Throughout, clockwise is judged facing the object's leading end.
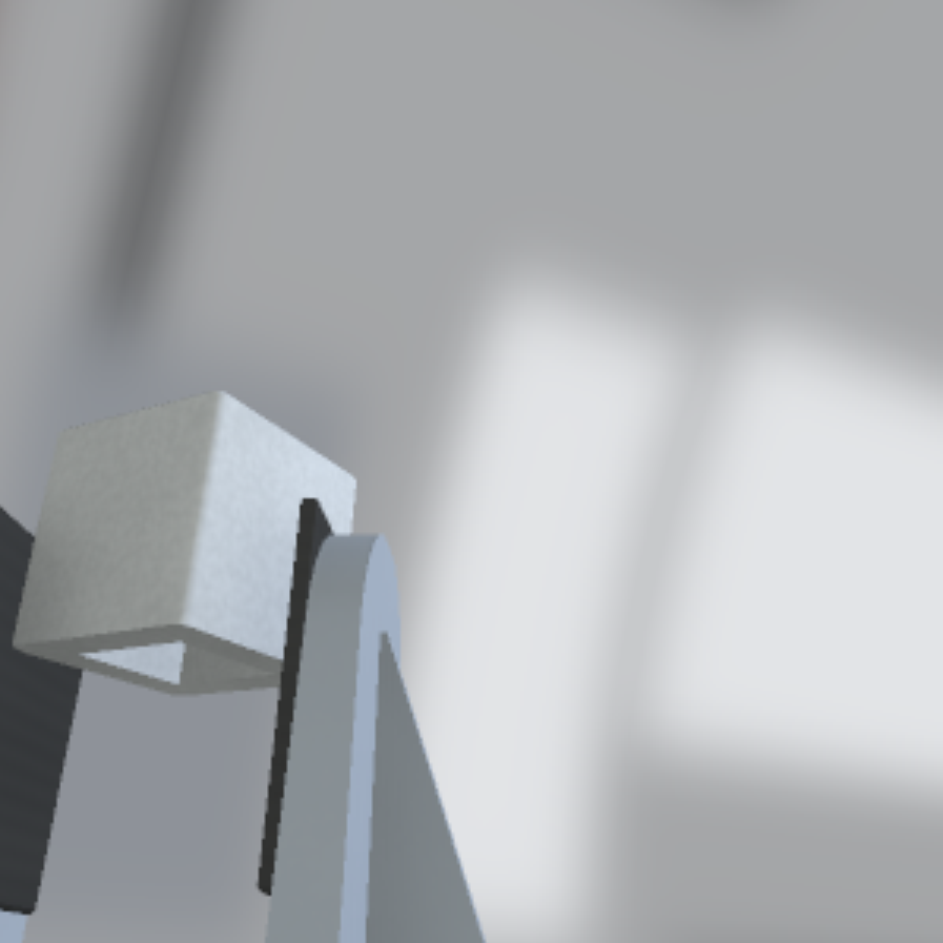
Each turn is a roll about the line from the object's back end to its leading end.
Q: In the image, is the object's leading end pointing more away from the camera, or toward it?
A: Away
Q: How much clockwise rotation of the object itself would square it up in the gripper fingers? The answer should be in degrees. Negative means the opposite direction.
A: -25.7
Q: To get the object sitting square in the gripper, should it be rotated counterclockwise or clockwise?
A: Counterclockwise
